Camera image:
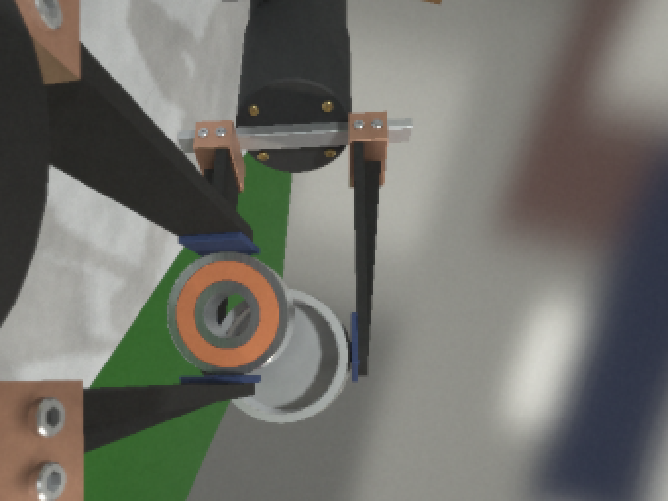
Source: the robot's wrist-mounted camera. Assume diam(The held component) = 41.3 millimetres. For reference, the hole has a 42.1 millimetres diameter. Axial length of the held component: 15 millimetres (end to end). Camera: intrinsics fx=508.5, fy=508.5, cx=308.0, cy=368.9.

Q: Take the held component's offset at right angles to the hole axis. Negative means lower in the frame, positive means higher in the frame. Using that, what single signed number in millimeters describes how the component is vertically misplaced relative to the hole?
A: +14.4 mm

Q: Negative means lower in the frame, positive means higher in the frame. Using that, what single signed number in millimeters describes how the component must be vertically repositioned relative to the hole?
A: -14.4 mm

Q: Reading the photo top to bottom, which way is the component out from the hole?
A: Toward the top

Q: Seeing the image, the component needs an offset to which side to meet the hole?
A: The right
